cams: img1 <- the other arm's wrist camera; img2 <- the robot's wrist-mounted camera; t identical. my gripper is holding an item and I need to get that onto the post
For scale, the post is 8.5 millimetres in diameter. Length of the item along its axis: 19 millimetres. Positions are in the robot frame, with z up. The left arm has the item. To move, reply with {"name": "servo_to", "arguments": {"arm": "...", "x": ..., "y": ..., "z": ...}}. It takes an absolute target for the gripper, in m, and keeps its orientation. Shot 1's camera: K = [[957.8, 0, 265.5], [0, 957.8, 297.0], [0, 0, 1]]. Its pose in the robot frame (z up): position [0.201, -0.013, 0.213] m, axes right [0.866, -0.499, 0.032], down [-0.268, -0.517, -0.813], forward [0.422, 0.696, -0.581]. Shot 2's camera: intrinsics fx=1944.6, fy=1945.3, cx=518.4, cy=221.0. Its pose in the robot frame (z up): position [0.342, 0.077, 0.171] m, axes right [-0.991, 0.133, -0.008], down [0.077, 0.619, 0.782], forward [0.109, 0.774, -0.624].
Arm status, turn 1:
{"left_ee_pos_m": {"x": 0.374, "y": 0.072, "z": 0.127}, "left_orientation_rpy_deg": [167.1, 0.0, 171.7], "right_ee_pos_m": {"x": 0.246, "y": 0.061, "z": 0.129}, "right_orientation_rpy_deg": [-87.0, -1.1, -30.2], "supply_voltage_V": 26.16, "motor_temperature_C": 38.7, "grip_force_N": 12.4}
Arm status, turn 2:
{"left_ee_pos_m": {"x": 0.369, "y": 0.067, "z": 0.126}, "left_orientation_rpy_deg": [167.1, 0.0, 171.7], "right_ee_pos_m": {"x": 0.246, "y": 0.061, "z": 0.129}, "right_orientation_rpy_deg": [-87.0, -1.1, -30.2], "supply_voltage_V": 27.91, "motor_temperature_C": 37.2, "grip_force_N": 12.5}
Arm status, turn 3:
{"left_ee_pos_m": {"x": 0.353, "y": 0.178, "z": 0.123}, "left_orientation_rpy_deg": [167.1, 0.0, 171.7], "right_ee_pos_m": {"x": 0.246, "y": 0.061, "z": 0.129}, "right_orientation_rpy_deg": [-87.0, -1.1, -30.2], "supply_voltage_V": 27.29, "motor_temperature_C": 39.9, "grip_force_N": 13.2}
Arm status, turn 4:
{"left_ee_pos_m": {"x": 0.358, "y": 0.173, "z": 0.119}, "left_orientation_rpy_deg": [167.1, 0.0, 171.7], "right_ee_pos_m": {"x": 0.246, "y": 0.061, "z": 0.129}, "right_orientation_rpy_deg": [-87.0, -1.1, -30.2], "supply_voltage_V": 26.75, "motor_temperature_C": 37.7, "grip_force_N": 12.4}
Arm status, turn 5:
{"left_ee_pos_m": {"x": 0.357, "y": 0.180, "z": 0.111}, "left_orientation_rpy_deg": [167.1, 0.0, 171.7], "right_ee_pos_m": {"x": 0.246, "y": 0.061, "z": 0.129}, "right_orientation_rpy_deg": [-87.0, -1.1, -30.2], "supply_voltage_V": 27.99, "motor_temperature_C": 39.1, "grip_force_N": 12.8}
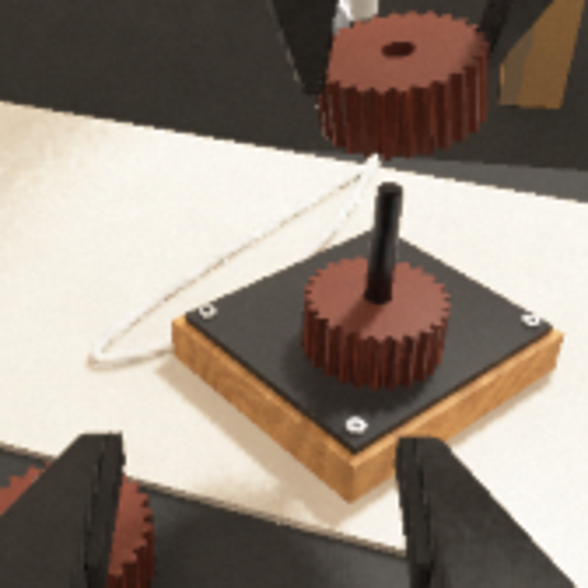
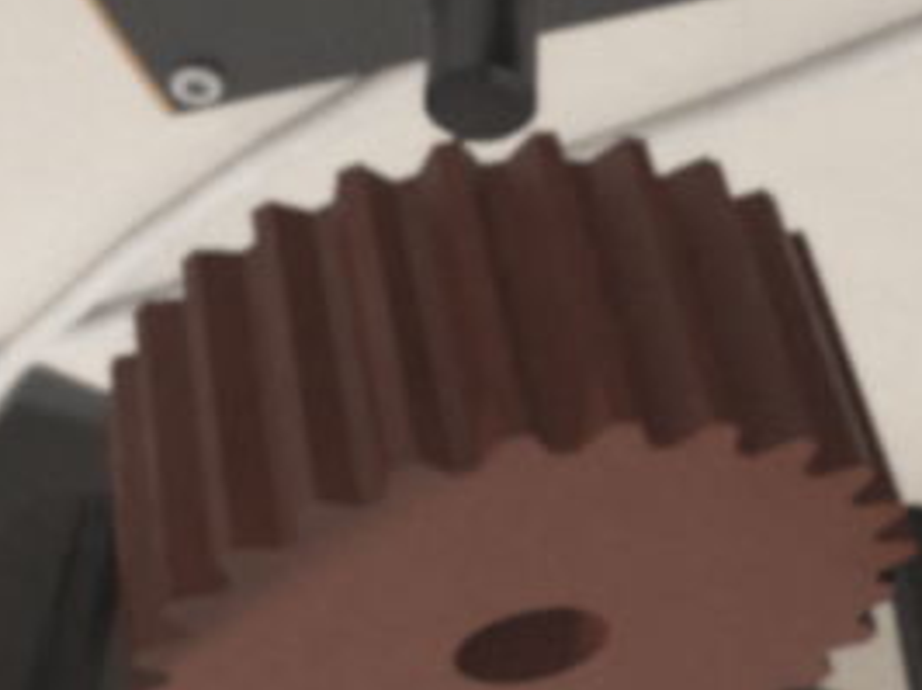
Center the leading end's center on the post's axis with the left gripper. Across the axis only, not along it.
{"name": "servo_to", "arguments": {"arm": "left", "x": 0.357, "y": 0.182, "z": 0.111}}
